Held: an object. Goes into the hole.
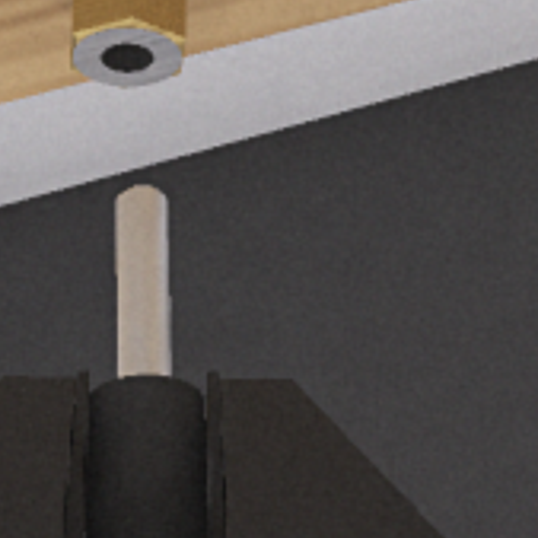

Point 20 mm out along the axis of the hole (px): (122, 279)
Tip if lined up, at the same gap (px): (124, 181)
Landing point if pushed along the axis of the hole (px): (143, 72)

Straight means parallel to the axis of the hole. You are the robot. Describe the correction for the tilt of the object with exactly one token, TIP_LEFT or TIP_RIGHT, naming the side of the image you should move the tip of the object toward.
TIP_RIGHT

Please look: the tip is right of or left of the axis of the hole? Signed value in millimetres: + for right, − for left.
+1.3

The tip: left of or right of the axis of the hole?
Right
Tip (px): (141, 195)

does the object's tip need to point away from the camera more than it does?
no
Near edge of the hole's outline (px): (127, 42)
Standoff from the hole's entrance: 11.5 mm

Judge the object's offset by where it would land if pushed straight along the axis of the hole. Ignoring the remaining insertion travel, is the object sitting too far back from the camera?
Yes.

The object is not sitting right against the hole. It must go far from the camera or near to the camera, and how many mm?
Near to the camera, by 2.3 mm.
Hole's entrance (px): (127, 57)
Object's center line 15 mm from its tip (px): (144, 365)
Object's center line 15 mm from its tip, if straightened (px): (138, 371)
